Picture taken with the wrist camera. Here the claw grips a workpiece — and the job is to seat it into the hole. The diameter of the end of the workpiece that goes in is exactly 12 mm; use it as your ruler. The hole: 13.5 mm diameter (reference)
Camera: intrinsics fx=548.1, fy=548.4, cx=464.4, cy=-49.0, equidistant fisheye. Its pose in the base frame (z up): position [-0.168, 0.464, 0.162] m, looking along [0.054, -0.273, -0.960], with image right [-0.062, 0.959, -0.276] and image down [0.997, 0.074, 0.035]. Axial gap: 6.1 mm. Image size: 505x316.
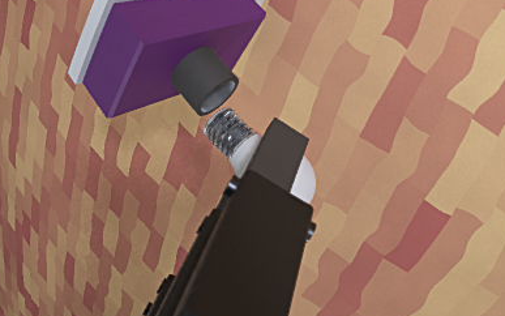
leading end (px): [217, 120]
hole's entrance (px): [218, 96]
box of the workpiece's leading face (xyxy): [202, 105, 231, 134]
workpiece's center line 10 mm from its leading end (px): [240, 144]
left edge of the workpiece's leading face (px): [203, 133]
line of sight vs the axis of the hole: 71°
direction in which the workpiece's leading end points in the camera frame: [-0.78, -0.59, 0.20]
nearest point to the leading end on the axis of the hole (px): [231, 111]
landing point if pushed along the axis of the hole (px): [203, 105]
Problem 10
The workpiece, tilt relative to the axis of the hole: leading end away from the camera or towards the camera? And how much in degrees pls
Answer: away, 2°
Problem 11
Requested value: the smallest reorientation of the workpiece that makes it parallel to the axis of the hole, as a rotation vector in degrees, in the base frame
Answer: [0, 0, -3]
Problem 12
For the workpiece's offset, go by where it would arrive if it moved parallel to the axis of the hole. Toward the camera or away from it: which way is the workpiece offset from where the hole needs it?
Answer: Toward
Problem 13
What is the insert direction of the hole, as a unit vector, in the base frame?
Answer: [-0.58, -0.82, 0.00]
